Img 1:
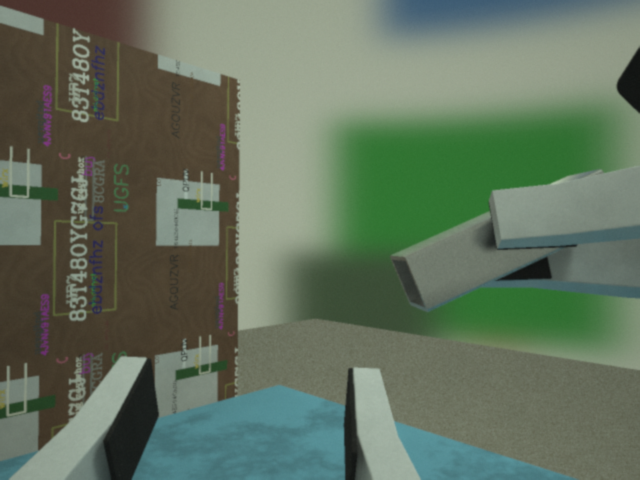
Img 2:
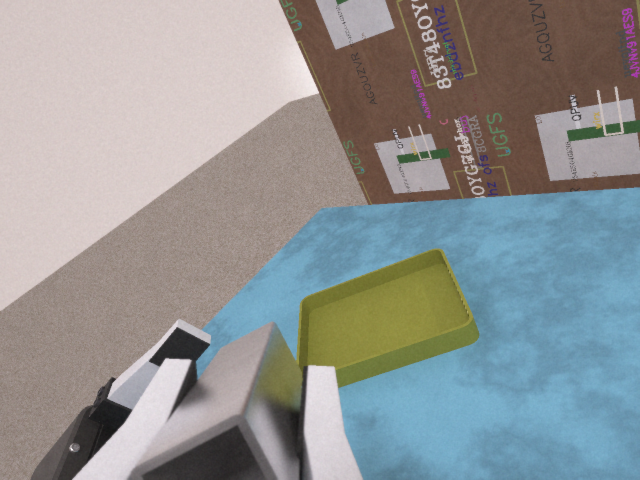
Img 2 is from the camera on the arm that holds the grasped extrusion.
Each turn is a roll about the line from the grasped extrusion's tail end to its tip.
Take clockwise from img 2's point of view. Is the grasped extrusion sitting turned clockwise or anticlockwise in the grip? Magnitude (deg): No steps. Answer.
anticlockwise, 30°
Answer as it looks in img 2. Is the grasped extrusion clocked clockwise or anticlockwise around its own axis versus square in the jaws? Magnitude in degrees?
anticlockwise, 30°
